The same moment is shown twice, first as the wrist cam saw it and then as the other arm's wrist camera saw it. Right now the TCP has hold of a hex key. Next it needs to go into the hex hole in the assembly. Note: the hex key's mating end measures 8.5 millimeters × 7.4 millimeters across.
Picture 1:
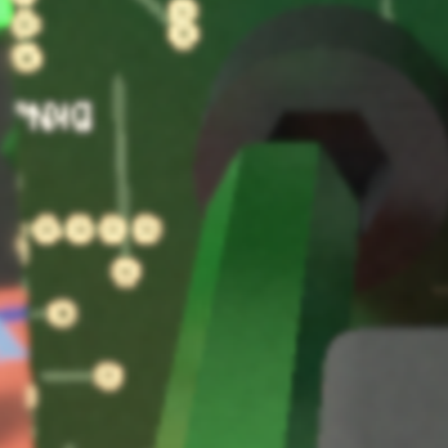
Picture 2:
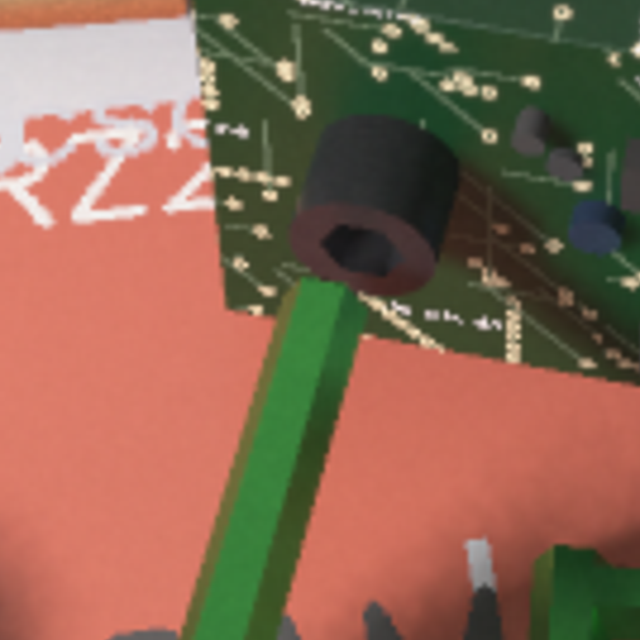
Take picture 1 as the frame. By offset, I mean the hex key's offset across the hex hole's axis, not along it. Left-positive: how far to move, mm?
-1.9 mm

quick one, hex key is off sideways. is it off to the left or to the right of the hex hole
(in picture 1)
to the left

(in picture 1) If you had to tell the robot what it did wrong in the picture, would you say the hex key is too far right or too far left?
I'd say it's too far left.
